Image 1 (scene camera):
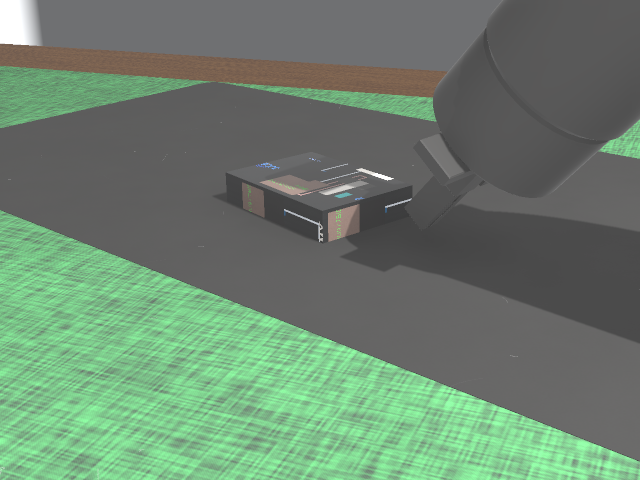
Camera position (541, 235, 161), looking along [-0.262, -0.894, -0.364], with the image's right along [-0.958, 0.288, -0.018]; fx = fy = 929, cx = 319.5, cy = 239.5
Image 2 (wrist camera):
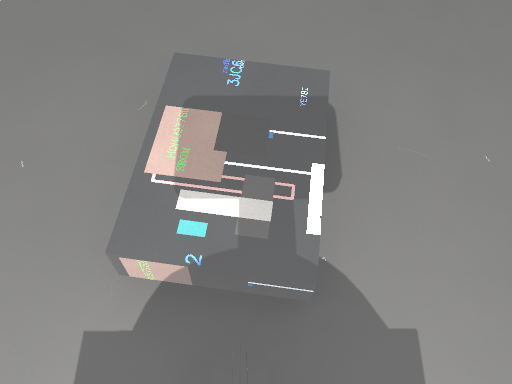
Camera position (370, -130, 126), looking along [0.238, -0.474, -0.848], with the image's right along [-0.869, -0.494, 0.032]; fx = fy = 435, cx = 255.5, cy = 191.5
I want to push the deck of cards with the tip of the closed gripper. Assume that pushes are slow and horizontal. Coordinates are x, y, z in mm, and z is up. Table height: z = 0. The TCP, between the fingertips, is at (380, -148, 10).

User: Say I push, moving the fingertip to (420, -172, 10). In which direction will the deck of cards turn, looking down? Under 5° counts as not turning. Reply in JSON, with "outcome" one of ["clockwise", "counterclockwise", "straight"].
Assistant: {"outcome": "clockwise"}

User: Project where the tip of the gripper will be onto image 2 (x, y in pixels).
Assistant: (167, 223)

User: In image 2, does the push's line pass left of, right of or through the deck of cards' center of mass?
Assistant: Left of it
